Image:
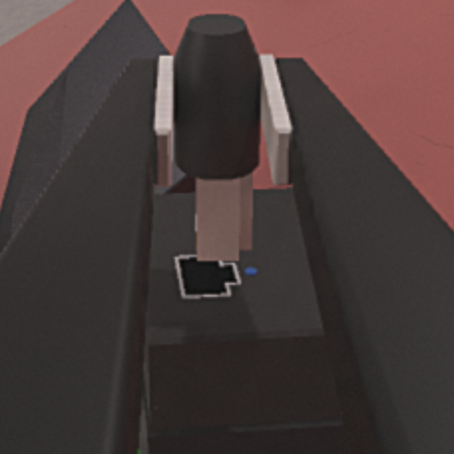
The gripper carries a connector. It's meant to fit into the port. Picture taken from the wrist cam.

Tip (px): (216, 242)
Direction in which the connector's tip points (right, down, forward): [0.03, 0.95, 0.31]
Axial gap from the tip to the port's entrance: 12 mm
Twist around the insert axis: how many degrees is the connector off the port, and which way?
6°, clockwise
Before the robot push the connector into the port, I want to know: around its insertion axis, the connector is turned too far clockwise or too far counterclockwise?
Too far clockwise
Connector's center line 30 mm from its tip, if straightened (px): (216, 69)
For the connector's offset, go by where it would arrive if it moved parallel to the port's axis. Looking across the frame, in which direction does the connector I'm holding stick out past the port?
To the right.
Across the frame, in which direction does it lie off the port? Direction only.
right
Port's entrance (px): (201, 275)
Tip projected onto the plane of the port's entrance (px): (217, 304)
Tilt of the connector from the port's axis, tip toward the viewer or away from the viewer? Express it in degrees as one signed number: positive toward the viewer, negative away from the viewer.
0
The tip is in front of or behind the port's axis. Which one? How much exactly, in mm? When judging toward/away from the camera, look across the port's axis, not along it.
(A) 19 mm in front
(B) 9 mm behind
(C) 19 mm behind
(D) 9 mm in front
D
